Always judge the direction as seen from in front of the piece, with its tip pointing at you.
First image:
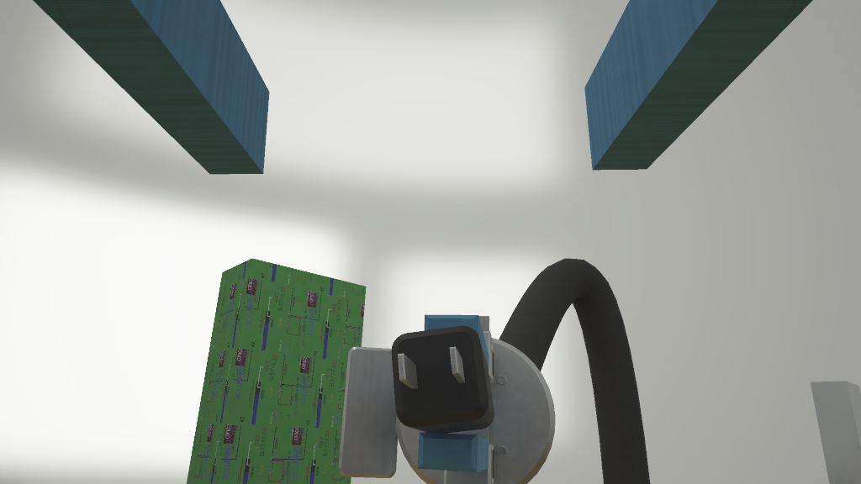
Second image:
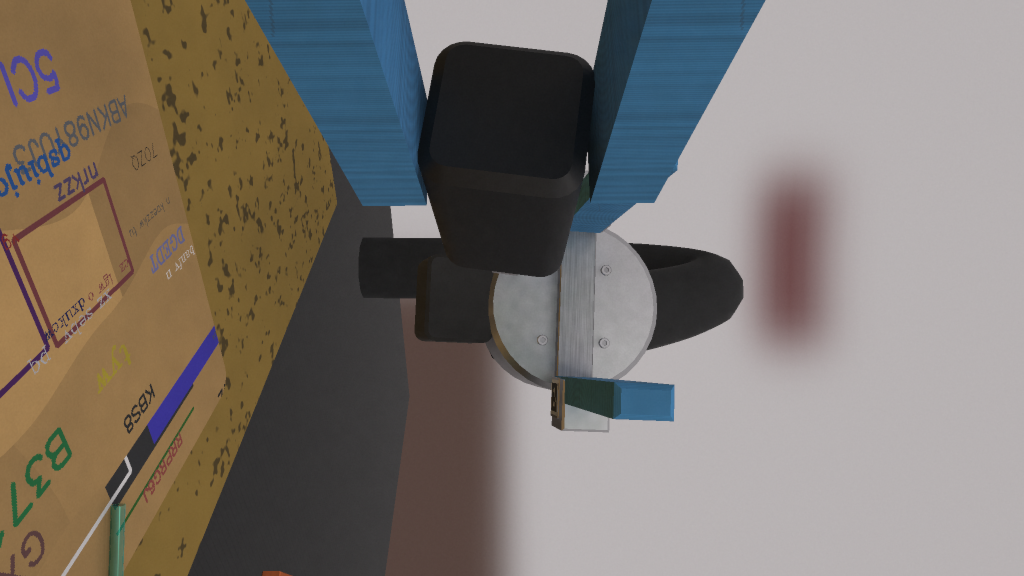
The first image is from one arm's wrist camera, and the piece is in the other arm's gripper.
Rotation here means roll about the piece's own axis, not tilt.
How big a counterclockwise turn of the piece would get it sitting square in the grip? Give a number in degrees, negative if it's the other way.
-8

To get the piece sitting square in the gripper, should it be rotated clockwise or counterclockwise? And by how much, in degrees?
clockwise, 8°
